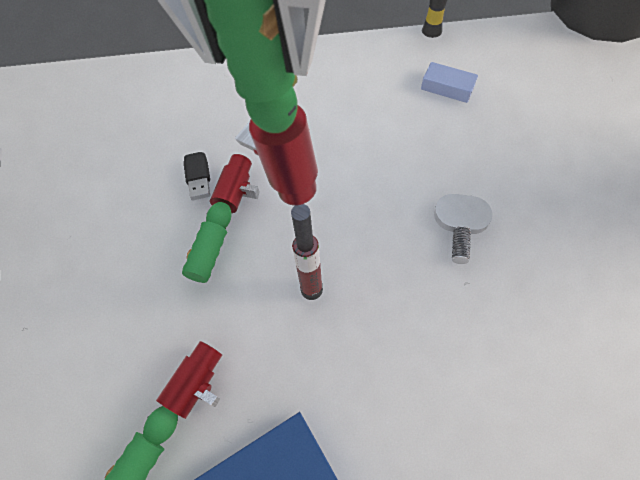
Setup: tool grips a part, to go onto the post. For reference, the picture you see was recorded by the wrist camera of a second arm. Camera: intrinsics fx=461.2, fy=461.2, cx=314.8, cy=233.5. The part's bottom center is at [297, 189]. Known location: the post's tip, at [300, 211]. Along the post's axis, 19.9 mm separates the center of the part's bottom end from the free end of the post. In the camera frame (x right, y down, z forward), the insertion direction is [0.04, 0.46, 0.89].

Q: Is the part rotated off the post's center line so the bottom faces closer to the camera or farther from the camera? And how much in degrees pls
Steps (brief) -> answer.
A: If it were straight, the part would be seen about 33° from end-on
It's seen about 36° from end-on
Its top leans 36 - 33 = 3° farther from the camera, so its bottom points closer to the camera
=> 3 degrees closer

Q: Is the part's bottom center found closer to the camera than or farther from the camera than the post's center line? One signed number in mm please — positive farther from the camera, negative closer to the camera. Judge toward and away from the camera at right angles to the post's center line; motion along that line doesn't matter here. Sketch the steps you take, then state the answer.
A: Bottom at [297, 189], post at [300, 211]
Gap along the axis ≈ 19.9 mm
Pushed straight on, it lands at [301, 217]
Its miss has a component of 5.2 px closer to the camera
Scale that way ≈ 2.19 px/mm
Offset = 5.2 / 2.19 = 2.4 mm
=> -2.4

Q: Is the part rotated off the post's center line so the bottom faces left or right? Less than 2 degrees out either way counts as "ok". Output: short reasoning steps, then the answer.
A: Bottom at [297, 189]
50 mm back along its center line: [265, 80]
If it were straight, that would be at [282, 84]
The difference has a component of 16.9 px left
At about 3.83 px/mm, that's 16.9 / 3.83 = 4.4 mm
Its top leans asin(4.4 / 50) = 5° that way, so its bottom points right
=> right

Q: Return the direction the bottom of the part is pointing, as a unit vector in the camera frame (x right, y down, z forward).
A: [0.14, 0.49, 0.86]

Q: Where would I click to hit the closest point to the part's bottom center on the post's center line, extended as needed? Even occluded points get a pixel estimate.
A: [296, 183]
